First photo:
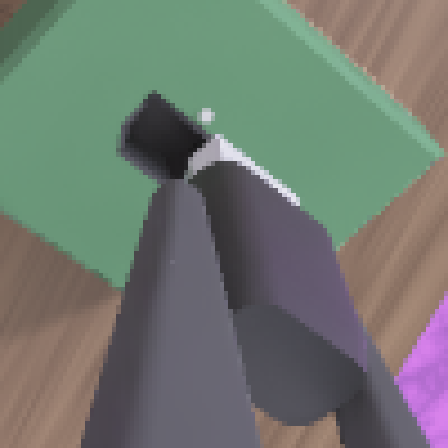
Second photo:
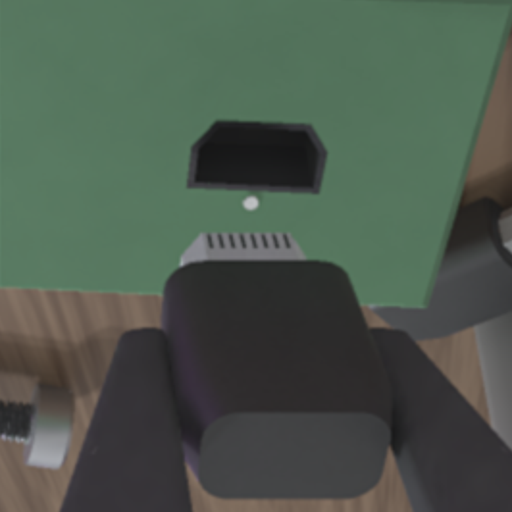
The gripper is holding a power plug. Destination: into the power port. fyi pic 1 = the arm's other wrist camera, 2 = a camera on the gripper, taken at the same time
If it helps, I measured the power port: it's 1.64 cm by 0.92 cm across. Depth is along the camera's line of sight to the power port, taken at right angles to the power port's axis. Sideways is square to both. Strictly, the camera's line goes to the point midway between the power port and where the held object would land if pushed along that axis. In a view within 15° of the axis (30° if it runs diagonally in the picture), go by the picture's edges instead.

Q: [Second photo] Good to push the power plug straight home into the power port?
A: Not yet. Tilt the power plug's tail end 4° left and 5° farther from the camera, pivoting on its tip. Shift the power plug 3.8 mm right and 4.9 mm closer to the camera. Then guide it straight in.
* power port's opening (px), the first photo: (171, 149)
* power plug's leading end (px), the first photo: (234, 185)
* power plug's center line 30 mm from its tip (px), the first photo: (269, 324)
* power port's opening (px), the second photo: (258, 157)
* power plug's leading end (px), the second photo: (242, 260)
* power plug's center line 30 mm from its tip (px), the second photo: (281, 411)
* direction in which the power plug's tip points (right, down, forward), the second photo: [0.00, -0.58, 0.82]
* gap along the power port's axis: 15.5 mm
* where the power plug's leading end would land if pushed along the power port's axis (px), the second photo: (234, 190)
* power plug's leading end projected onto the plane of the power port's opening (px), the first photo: (209, 132)
